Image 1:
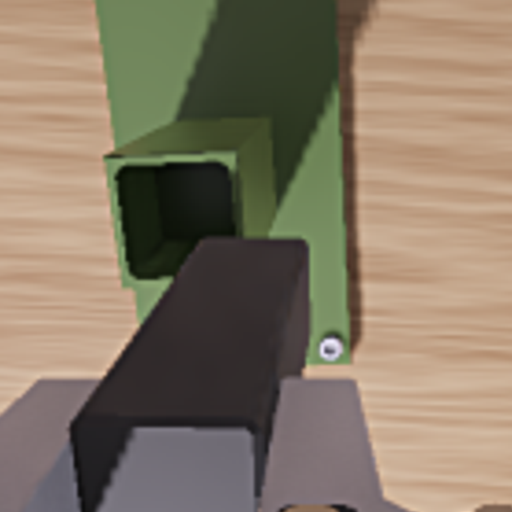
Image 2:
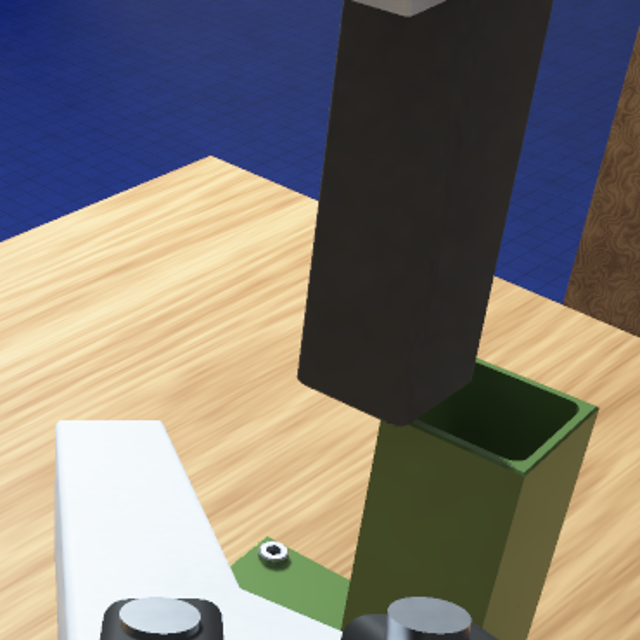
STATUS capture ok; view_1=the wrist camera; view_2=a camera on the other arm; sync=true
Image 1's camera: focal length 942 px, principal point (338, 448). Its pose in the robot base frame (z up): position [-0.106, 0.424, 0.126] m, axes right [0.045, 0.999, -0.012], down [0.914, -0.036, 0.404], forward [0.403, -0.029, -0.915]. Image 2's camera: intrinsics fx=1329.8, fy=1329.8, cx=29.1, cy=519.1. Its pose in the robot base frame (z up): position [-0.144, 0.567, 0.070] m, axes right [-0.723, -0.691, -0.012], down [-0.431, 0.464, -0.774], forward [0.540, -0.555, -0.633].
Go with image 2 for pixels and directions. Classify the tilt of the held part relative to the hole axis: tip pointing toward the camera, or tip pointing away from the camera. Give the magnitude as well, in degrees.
2° toward

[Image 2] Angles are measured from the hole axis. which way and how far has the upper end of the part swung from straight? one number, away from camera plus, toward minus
+2°

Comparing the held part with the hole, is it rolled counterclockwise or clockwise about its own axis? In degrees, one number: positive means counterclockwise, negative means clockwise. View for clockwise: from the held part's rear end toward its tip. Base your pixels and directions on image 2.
-3

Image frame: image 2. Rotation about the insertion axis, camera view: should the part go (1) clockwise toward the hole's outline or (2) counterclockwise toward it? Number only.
2

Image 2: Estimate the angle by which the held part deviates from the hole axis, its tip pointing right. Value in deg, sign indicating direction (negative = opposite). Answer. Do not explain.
1

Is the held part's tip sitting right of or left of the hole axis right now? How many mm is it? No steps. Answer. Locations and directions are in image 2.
17 mm left

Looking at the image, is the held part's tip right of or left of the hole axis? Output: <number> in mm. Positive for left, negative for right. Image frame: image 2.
17

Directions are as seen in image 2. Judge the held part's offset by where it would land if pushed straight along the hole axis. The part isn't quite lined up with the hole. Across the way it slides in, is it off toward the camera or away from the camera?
toward

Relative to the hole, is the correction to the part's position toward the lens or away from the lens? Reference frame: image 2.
Away from the lens

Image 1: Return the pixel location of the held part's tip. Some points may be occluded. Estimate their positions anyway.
(256, 290)

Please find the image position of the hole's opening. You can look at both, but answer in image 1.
(177, 221)

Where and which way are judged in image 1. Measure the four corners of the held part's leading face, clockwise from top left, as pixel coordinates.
(204, 240), (304, 241), (306, 337), (210, 336)

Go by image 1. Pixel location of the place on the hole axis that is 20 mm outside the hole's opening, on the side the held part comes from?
(157, 243)

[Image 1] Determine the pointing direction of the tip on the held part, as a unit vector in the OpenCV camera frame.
[0.03, -0.43, 0.90]

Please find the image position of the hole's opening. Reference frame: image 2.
(491, 408)

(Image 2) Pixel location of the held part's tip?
(383, 383)

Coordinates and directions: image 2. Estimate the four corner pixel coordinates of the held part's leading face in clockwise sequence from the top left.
(299, 383), (368, 341), (467, 382), (399, 428)

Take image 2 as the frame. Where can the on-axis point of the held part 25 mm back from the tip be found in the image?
(408, 233)

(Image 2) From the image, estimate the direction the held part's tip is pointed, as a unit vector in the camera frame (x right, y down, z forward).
[0.02, 0.80, 0.61]

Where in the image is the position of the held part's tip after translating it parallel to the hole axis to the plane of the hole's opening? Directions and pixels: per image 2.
(376, 417)

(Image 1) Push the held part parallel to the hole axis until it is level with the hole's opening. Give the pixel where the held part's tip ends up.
(259, 282)
